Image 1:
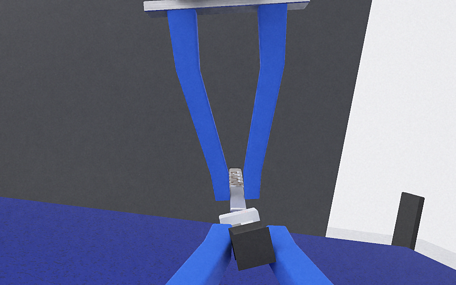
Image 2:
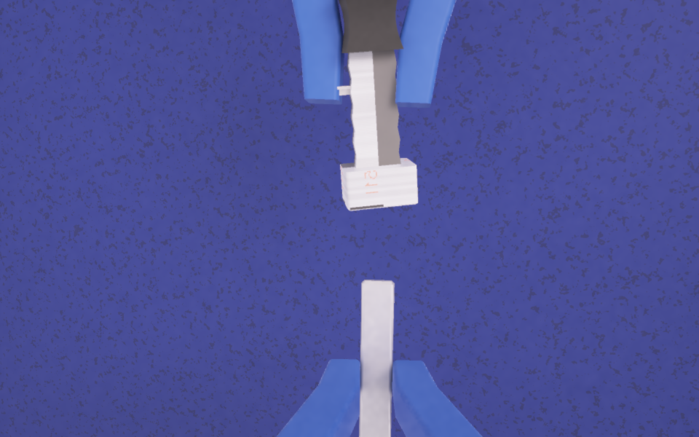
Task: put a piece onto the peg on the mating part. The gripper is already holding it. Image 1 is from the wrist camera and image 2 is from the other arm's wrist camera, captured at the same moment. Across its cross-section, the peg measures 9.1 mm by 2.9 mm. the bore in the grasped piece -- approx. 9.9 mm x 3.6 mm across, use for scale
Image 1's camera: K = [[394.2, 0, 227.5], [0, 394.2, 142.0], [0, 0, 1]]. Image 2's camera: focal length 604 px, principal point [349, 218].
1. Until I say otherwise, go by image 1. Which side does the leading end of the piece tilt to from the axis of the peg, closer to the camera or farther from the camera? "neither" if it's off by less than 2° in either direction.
Farther
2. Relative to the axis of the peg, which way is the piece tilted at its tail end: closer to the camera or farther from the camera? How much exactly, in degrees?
Closer, 8.4°
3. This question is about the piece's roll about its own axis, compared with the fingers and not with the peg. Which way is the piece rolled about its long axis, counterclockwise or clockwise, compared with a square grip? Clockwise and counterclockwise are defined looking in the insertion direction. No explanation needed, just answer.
Counterclockwise
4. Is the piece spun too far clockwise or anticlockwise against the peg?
anticlockwise
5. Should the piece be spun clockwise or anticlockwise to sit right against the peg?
clockwise
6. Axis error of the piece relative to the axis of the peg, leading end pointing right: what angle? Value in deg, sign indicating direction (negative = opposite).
-4.7
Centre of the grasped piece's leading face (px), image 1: [239, 223]
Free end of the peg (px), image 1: [238, 210]
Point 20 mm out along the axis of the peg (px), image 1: [239, 222]
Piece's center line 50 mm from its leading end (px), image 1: [252, 245]
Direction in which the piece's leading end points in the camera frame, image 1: [-0.07, 0.03, 1.00]
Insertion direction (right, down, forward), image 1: [0.00, -0.12, 0.99]
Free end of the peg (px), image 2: [378, 280]
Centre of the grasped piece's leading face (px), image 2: [379, 202]
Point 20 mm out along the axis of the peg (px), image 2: [379, 209]
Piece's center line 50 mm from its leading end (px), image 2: [368, 9]
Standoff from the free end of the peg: 21.9 mm
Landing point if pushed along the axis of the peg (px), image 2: [377, 280]
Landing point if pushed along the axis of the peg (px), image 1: [238, 210]
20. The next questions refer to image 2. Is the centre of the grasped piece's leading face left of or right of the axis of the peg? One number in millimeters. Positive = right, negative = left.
0.0
